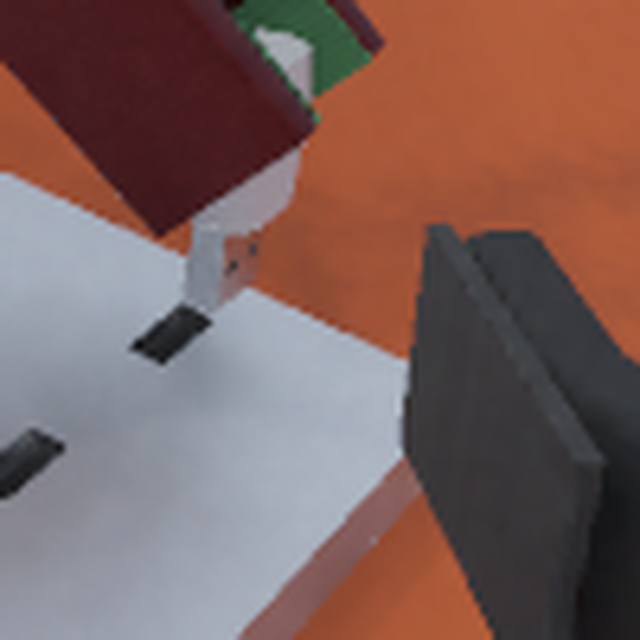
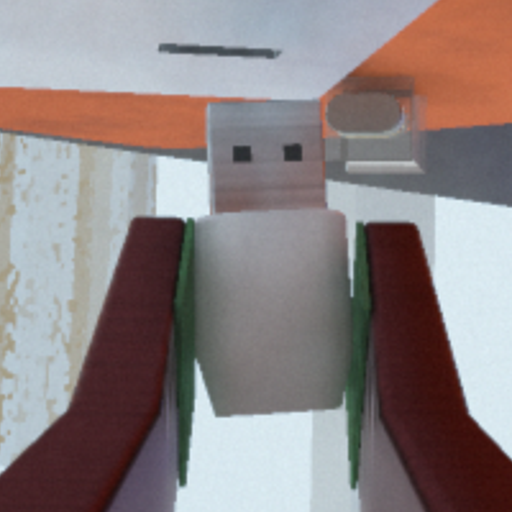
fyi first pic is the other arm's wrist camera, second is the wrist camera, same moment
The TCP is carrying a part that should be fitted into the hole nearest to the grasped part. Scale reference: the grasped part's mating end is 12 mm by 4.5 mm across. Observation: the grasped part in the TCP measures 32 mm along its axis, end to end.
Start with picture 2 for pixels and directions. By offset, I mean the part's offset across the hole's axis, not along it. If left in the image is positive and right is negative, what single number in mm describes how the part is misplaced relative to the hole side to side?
-4.7 mm
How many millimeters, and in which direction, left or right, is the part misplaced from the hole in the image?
4.7 mm, right
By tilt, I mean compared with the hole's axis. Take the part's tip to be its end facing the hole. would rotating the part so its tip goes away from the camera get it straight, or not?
no
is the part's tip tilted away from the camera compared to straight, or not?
yes
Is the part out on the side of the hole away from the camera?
Yes
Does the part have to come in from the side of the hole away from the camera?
Yes
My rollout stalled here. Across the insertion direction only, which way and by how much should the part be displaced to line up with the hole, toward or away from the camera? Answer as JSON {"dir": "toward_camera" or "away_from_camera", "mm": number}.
{"dir": "toward_camera", "mm": 3.1}
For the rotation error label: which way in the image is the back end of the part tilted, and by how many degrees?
Right, 4°
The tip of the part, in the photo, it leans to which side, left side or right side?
left
